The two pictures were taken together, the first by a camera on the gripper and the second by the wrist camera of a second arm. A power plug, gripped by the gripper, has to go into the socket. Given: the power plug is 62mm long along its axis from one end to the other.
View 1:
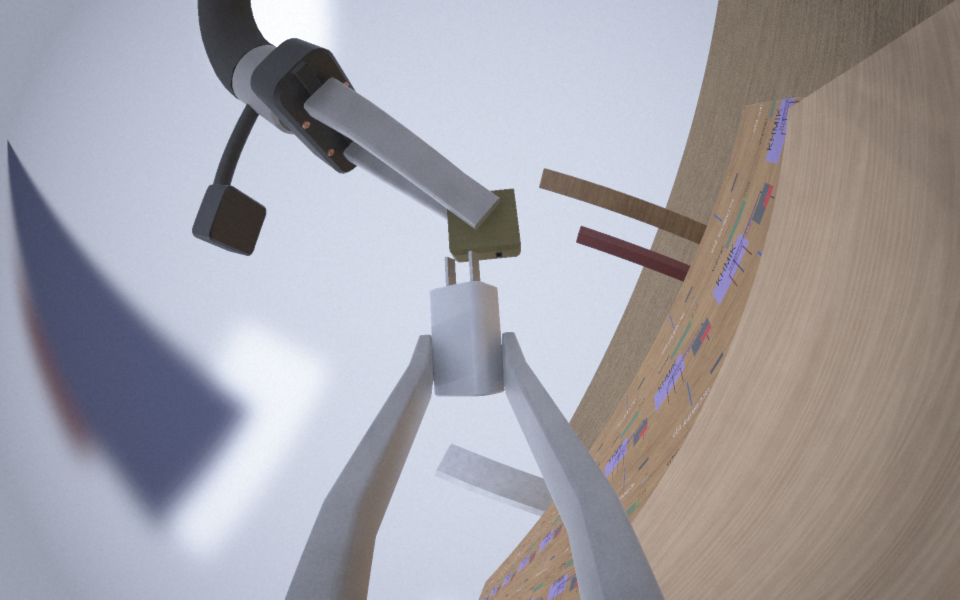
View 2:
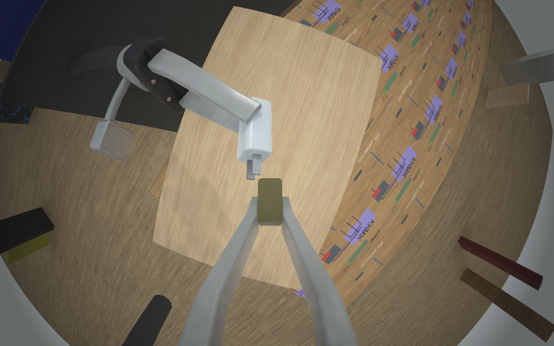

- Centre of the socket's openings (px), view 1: (485, 256)
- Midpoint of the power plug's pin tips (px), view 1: (461, 255)
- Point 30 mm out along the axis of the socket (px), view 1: (491, 318)
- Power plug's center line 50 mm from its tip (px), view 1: (468, 367)
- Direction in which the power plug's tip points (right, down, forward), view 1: [-0.06, -0.98, 0.17]
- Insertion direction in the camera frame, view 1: [-0.07, -0.98, 0.16]
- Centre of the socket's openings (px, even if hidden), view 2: (270, 183)
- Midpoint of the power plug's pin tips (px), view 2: (253, 177)
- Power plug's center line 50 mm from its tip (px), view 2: (254, 118)
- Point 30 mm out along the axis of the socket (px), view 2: (270, 148)
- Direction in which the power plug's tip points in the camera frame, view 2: [0.01, 0.95, -0.31]
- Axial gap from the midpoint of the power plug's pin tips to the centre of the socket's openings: 1.8 mm
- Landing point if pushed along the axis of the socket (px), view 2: (253, 179)
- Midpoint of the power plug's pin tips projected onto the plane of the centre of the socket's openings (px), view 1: (461, 251)
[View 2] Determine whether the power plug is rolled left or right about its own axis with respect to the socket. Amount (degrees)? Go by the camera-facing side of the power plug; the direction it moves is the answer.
Right, 24 degrees
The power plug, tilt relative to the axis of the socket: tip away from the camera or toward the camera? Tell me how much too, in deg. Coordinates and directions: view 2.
Away, 1 degree
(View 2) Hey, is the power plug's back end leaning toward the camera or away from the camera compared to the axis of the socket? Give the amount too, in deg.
Toward, 1 degree
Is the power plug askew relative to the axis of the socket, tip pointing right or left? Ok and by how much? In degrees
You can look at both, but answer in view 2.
Right, 1 degree
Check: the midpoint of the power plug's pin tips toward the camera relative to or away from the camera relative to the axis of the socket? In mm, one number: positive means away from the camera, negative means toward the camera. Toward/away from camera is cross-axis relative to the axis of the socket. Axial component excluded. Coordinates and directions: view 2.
-9.6
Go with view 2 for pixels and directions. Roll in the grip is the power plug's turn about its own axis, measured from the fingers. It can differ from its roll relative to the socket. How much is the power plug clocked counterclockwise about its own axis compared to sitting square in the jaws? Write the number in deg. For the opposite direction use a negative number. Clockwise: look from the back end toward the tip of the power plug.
31
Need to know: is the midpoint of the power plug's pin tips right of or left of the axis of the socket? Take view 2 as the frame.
Left
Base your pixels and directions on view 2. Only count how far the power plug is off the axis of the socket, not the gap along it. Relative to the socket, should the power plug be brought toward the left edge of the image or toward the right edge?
It should be brought toward the right edge.
